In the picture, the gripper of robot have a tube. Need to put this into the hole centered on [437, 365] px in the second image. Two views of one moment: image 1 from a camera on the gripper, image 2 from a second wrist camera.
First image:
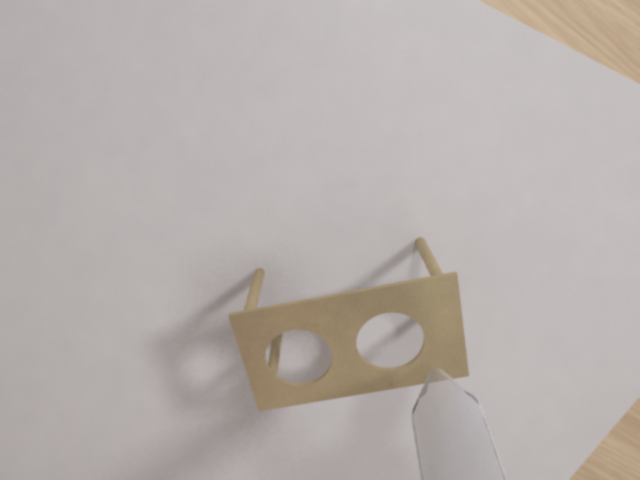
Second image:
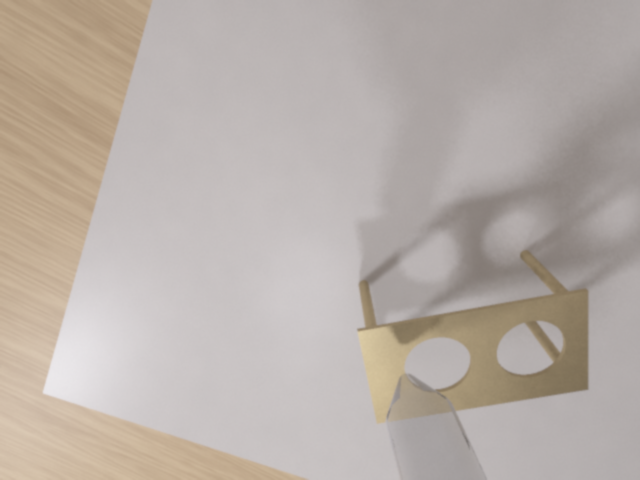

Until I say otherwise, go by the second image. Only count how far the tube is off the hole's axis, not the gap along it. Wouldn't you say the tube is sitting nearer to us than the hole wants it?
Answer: Yes
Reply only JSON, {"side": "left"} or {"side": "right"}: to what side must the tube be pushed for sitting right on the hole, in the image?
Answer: {"side": "right"}
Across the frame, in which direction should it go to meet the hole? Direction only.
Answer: right
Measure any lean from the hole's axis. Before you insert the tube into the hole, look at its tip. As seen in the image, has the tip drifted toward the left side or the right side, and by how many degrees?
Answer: The left side, 4 degrees
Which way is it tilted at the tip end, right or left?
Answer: left
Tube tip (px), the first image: [436, 374]
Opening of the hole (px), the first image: [390, 342]
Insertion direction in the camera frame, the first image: [0.00, -0.37, 0.93]
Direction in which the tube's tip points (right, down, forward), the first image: [0.06, -0.39, 0.92]
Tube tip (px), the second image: [406, 379]
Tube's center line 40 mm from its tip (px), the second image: [436, 464]
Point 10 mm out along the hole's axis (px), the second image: [443, 381]
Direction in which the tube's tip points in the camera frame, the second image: [-0.06, -0.36, 0.93]
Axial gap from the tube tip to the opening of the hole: 14.4 mm
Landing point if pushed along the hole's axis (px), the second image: [400, 356]
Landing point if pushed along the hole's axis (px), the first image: [428, 352]
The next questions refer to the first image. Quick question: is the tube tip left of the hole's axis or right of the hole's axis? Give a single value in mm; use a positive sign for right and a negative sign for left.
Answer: 13.3
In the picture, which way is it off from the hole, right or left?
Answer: right
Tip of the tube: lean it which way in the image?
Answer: Left
